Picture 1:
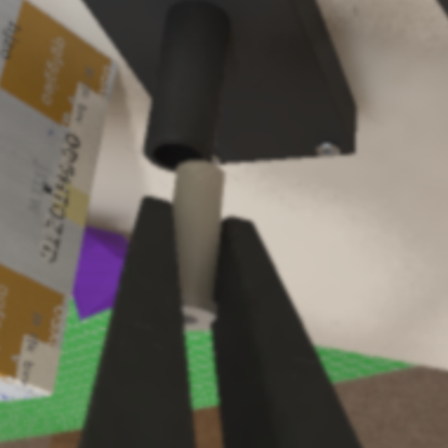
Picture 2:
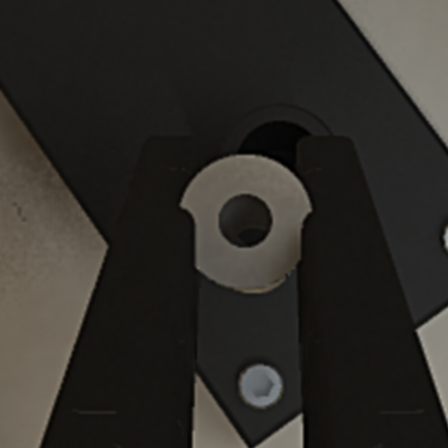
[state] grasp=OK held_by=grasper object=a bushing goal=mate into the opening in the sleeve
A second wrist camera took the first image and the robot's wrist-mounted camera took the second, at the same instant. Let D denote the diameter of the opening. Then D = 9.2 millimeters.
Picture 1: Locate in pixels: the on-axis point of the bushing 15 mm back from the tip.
(191, 255)

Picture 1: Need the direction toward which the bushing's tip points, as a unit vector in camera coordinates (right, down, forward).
[0.12, -0.91, 0.40]

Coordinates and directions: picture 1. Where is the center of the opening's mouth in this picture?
(177, 156)

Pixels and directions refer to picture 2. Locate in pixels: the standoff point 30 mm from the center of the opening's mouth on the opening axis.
(282, 112)

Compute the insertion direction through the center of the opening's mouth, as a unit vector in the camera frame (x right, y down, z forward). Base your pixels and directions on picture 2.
[0.00, 0.22, 0.97]

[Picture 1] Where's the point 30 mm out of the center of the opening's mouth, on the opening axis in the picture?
(154, 311)

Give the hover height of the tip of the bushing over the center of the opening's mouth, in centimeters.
0.80

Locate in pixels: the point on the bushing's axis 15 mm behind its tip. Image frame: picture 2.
(249, 234)

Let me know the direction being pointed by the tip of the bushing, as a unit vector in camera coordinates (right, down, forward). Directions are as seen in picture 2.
[0.02, 0.22, 0.97]

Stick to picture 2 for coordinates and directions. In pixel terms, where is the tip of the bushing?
(253, 251)

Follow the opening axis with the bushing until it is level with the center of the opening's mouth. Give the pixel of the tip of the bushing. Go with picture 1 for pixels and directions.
(206, 133)

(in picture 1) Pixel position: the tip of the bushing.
(200, 173)

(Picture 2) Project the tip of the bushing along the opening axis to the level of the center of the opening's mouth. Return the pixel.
(254, 258)

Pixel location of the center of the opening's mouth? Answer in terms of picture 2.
(279, 163)

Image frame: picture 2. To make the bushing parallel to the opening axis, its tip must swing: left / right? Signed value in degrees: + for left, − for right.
1

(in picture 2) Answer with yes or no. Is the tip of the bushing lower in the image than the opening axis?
yes

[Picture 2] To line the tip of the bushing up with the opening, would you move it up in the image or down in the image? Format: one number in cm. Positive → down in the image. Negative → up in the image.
-0.99
